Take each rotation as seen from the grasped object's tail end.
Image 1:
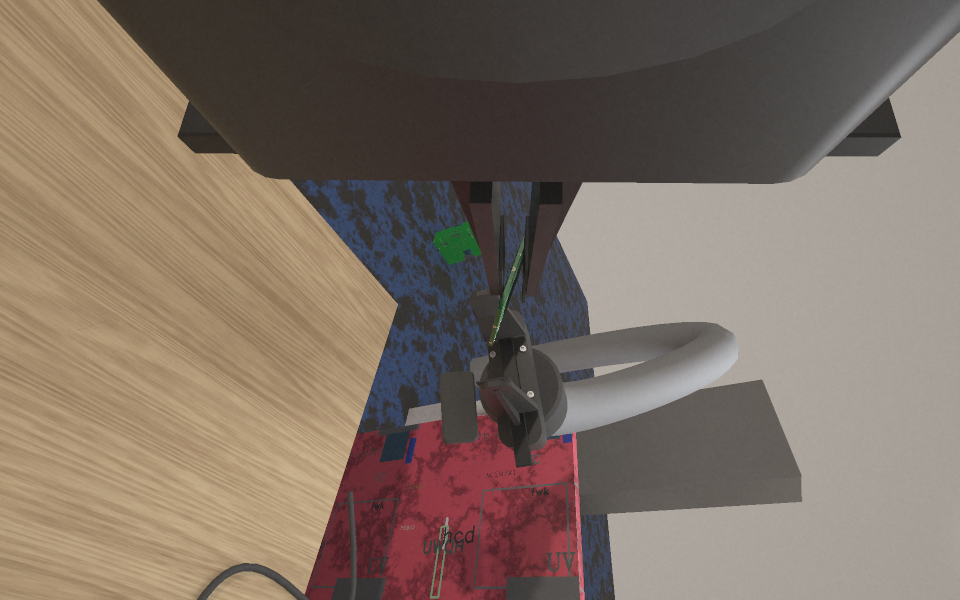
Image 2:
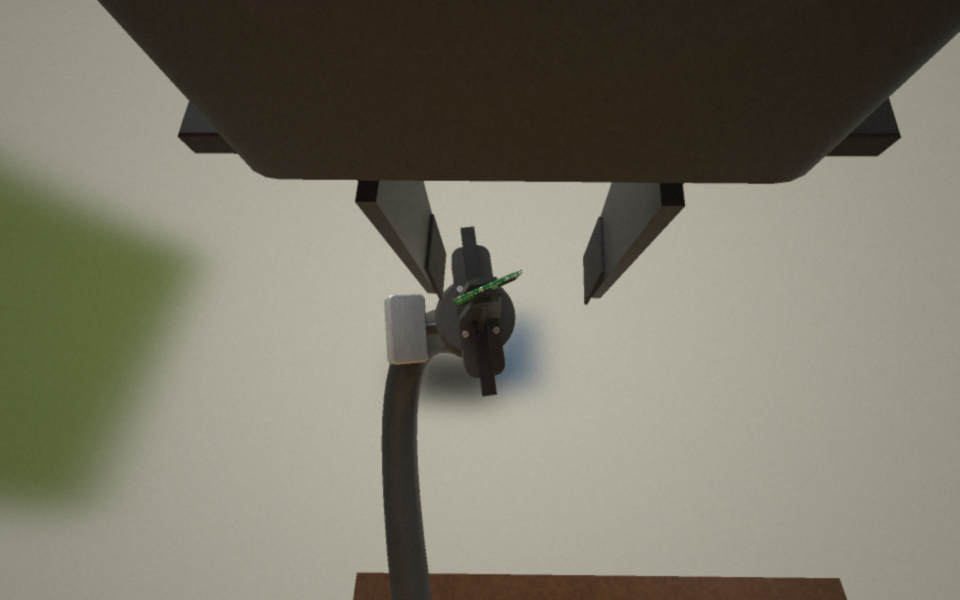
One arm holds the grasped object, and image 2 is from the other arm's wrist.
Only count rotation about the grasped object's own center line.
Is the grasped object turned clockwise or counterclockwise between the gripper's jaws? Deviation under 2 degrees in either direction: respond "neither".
clockwise
